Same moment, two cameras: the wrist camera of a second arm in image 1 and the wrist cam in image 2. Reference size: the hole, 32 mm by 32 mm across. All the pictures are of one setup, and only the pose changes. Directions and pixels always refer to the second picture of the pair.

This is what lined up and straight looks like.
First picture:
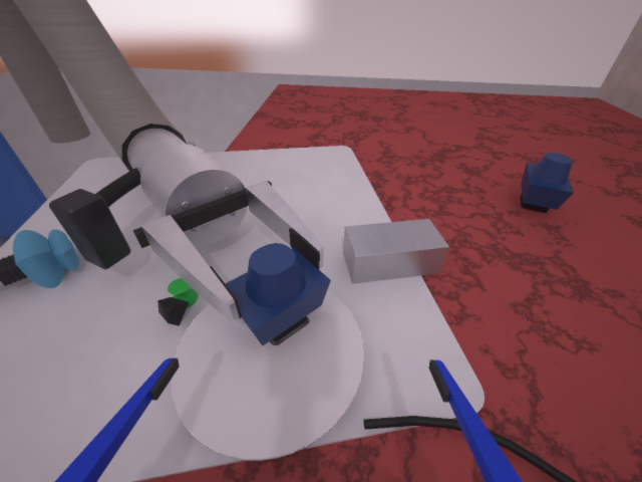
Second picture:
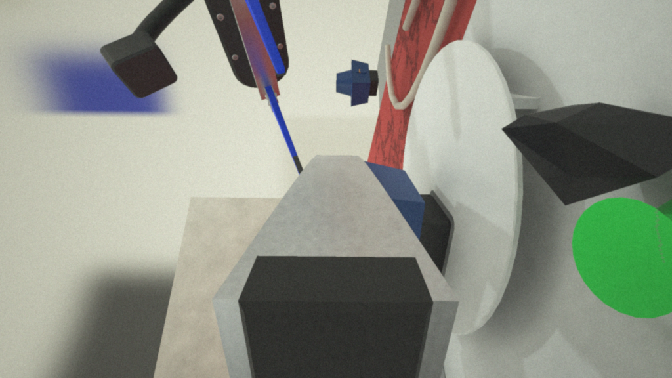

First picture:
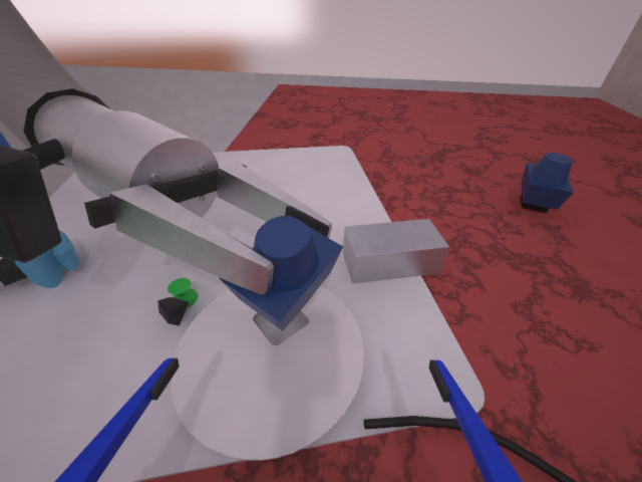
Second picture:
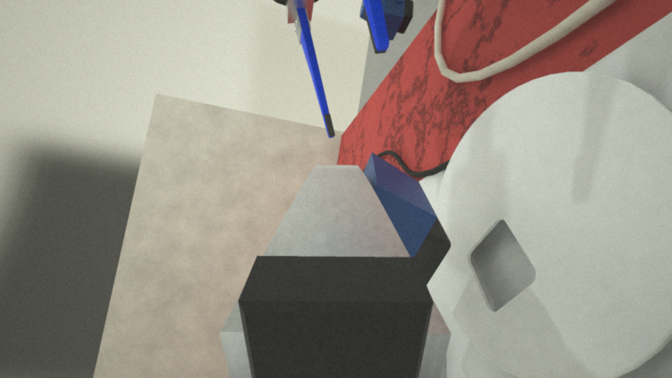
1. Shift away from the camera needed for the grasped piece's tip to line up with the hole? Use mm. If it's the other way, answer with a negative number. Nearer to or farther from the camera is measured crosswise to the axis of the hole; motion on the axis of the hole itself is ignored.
-6.6
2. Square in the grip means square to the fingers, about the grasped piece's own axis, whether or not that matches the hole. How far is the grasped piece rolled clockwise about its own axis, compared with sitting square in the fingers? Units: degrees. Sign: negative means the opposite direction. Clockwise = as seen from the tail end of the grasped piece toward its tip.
0
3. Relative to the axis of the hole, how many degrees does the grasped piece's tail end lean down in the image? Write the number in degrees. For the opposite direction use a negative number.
-10
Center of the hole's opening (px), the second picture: (496, 264)
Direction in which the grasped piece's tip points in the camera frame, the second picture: [0.94, 0.33, 0.08]

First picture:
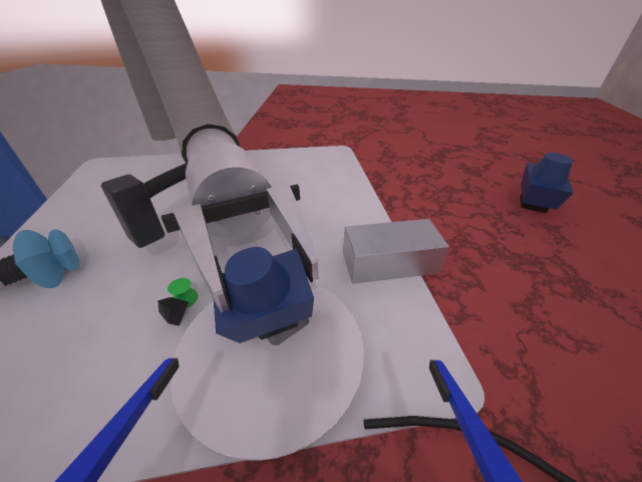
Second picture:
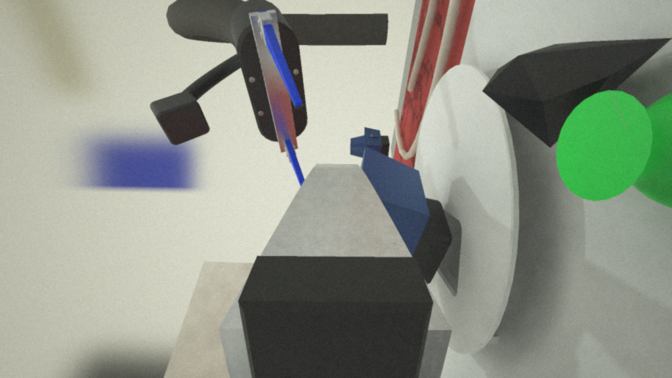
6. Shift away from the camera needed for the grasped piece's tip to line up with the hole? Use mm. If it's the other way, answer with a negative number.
+1.7
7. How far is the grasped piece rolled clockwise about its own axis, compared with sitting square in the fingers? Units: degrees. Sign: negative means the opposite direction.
+7
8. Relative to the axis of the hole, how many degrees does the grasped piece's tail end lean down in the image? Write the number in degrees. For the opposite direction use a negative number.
-11
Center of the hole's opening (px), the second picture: (446, 248)
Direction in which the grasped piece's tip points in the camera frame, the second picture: [0.98, 0.21, -0.03]

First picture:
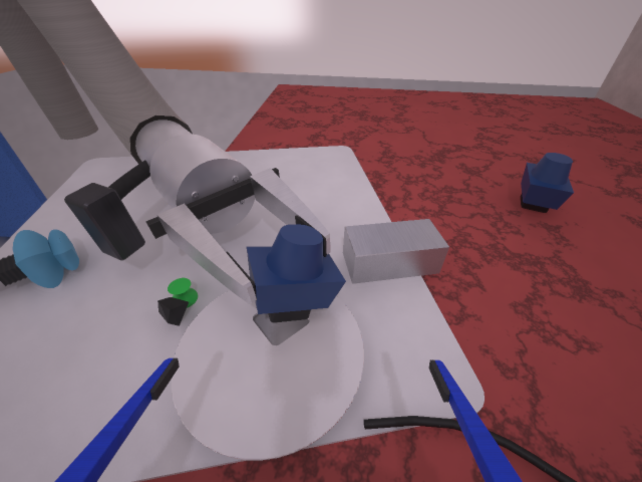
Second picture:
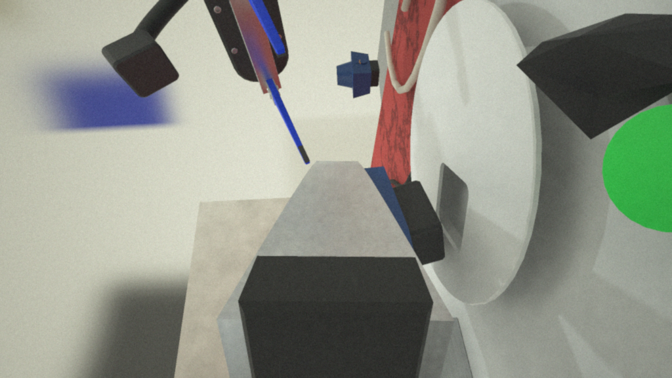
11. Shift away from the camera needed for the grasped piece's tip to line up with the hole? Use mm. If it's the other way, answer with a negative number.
-1.7
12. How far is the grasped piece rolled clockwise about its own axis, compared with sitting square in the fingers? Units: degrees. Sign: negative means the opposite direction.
+21
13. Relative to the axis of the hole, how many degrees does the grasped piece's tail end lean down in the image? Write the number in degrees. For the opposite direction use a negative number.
+15
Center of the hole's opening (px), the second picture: (449, 205)
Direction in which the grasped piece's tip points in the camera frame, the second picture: [0.94, -0.31, -0.12]

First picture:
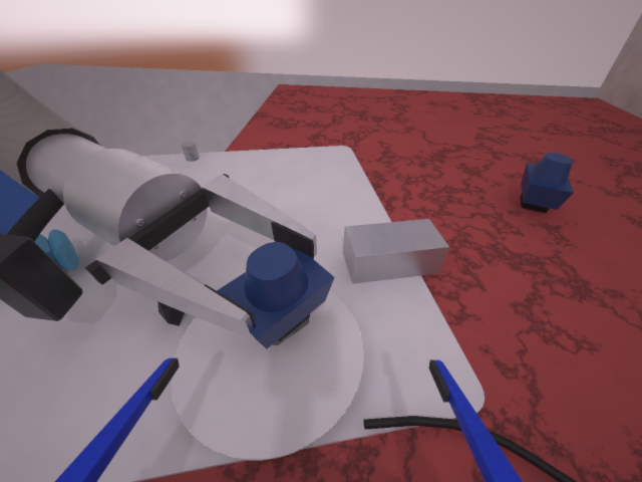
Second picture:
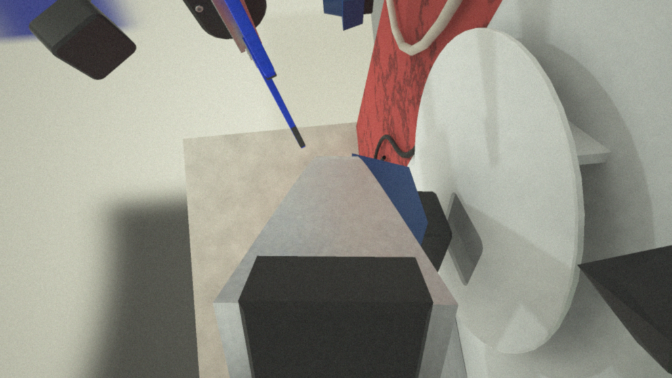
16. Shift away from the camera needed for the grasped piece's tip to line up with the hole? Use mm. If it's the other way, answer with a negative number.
-2.6
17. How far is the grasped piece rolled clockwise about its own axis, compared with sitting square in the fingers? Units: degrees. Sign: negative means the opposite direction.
+15
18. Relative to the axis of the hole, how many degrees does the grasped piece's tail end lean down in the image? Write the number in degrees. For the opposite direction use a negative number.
-6
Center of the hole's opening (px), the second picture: (458, 238)
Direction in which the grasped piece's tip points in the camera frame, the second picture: [1.00, 0.01, 0.00]

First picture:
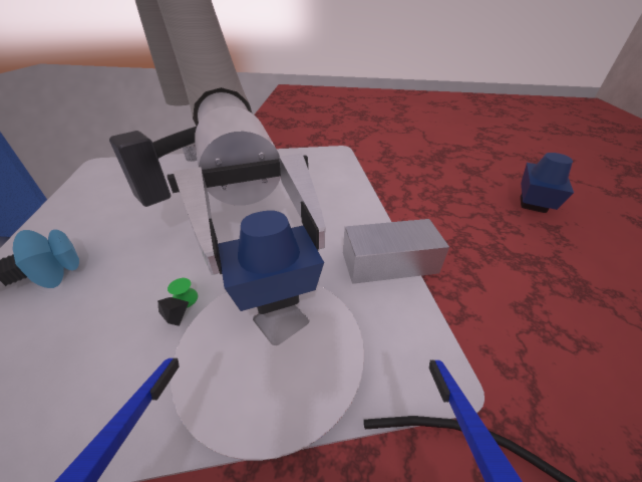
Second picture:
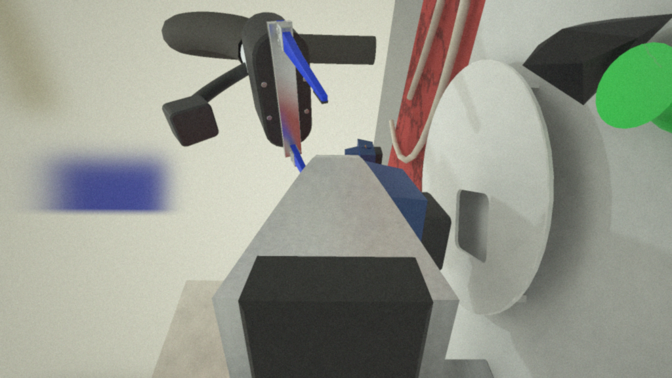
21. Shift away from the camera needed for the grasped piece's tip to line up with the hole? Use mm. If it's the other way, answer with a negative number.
+6.2
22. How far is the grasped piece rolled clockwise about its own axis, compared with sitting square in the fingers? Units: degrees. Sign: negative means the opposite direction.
0
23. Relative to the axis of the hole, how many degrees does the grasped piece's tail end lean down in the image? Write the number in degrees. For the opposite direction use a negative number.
+2
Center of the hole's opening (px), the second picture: (469, 223)
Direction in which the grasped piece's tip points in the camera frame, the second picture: [1.00, -0.02, 0.06]
